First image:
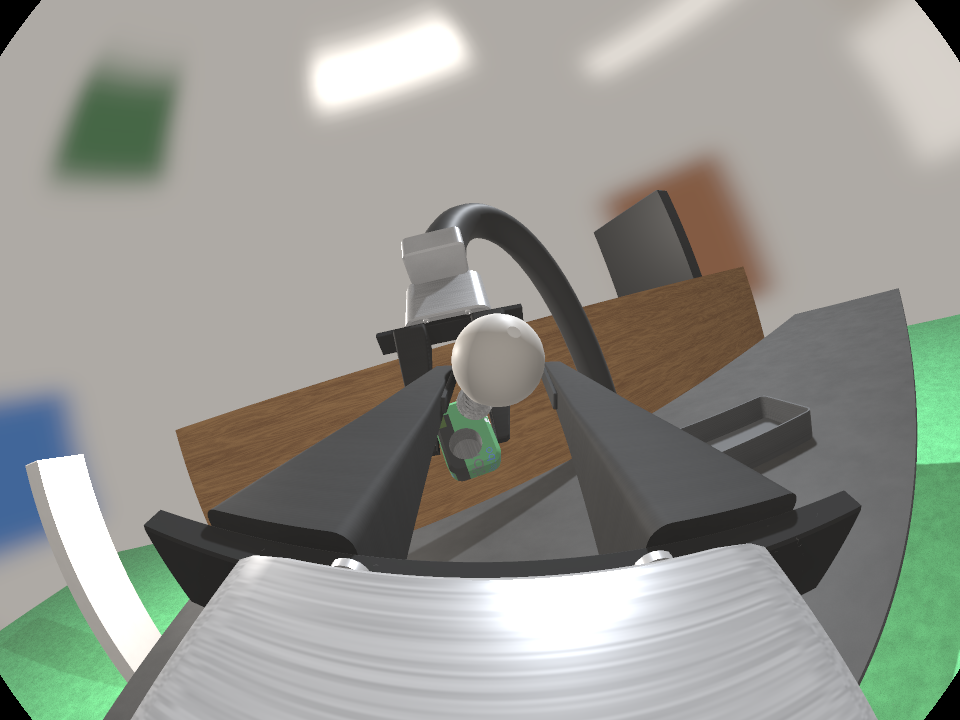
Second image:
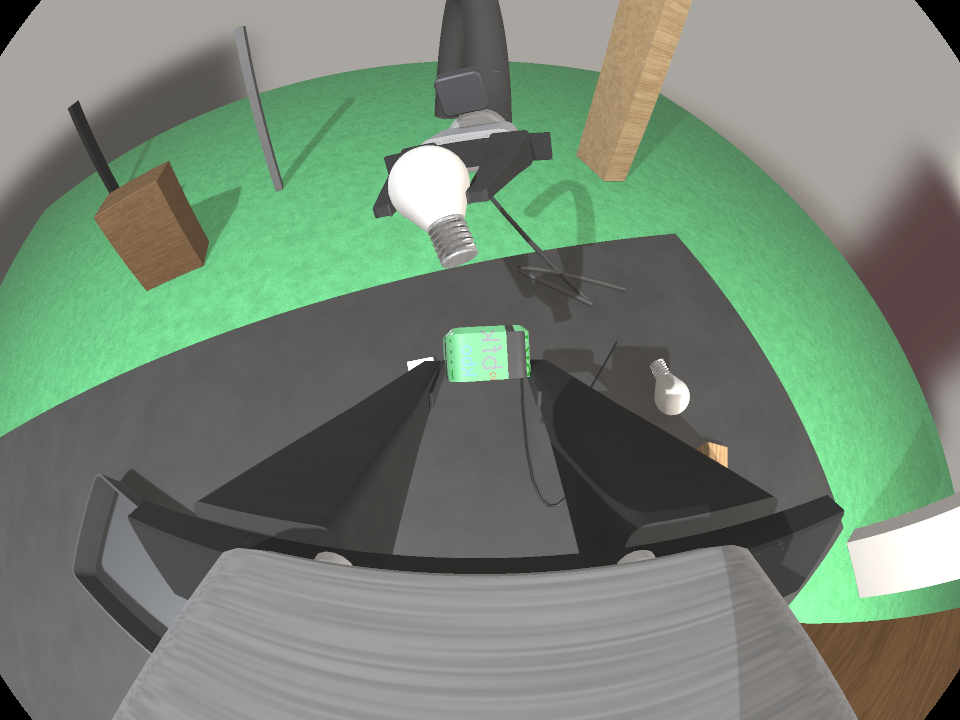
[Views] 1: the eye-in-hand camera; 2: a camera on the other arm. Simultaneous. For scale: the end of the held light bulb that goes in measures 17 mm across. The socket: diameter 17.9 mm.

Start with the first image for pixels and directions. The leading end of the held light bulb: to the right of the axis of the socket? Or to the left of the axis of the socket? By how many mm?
8 mm right
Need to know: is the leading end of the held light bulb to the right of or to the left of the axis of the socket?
Right
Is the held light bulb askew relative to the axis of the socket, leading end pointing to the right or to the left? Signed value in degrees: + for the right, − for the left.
-18.7
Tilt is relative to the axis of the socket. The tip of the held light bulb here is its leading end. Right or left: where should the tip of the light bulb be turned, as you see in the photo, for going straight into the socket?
right
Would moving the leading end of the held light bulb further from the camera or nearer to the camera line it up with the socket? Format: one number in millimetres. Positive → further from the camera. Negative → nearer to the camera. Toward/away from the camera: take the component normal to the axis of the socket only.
-7
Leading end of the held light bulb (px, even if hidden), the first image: (473, 404)
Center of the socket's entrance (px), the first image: (465, 443)
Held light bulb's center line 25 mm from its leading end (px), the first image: (488, 377)
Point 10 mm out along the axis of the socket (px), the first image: (463, 436)
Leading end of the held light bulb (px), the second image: (460, 259)
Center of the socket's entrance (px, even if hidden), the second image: (483, 330)
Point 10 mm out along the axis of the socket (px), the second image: (481, 306)
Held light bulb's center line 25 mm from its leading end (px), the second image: (439, 208)
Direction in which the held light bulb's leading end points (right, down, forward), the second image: [0.37, 0.93, 0.01]
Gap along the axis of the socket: 29 mm
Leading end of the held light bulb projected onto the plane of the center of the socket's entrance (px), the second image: (464, 330)
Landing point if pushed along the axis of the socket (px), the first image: (476, 428)
